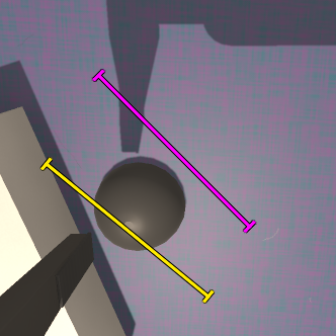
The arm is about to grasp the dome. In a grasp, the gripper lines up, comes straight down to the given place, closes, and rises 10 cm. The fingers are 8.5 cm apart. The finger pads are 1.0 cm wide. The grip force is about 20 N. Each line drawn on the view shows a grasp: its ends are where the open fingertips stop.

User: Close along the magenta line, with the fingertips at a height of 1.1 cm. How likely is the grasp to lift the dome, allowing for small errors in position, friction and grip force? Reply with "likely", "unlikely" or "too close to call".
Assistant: unlikely
